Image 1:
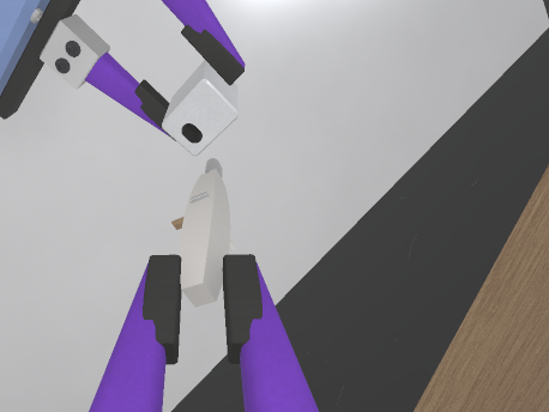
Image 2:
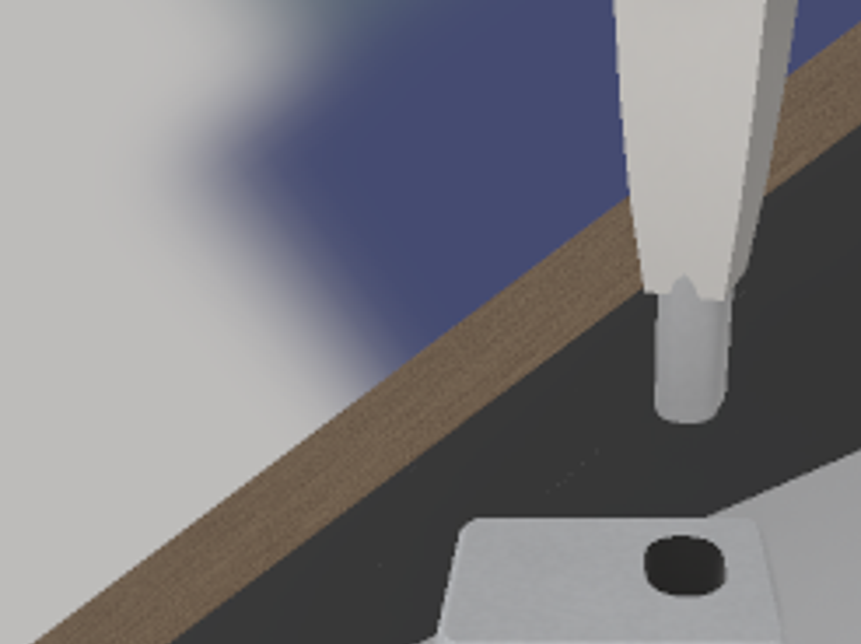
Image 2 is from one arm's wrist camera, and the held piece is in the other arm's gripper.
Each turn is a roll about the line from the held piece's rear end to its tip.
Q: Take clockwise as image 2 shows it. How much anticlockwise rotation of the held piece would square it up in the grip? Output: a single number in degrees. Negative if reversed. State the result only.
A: -27.7
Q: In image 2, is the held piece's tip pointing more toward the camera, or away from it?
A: Away
